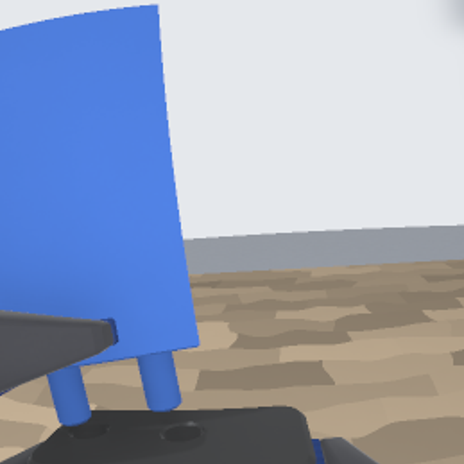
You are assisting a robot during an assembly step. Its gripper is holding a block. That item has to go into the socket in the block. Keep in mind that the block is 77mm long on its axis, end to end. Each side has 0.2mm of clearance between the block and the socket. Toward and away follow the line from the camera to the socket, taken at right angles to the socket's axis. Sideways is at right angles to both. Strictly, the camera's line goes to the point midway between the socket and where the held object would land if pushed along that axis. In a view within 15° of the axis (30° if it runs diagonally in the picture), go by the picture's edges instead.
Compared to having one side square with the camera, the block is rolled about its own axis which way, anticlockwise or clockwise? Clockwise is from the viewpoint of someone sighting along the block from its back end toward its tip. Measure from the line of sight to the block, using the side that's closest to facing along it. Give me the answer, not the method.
clockwise
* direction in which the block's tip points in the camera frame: [0.15, 0.99, 0.04]

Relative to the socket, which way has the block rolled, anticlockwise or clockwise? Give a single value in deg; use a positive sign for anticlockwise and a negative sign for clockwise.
14.0

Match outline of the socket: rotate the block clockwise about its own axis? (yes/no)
yes
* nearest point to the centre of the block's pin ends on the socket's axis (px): (132, 424)
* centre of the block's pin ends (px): (119, 414)

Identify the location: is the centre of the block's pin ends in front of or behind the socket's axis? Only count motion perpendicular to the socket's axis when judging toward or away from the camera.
behind

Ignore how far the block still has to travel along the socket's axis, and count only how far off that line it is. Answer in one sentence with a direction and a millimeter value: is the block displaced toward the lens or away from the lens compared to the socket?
It is displaced 5.7 mm away from the lens.

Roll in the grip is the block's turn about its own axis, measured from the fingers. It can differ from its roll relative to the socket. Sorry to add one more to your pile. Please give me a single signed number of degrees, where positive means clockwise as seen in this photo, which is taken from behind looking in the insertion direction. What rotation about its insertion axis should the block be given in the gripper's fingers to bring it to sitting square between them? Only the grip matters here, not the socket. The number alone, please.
14.0

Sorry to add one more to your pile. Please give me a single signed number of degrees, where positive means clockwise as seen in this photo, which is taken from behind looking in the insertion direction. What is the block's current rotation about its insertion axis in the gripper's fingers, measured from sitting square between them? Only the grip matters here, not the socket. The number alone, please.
-14.0

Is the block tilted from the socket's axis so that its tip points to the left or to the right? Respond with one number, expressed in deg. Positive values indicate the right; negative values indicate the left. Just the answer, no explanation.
3.9

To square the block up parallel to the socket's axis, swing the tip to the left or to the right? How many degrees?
left, 3.9°
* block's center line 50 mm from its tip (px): (77, 151)

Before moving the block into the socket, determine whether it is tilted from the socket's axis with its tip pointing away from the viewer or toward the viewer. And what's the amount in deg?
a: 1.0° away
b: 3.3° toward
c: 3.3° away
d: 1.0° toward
b

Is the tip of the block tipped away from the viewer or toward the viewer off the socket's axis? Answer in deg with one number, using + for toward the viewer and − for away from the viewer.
3.3
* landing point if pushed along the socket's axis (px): (121, 420)
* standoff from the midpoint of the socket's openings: 1.3 mm
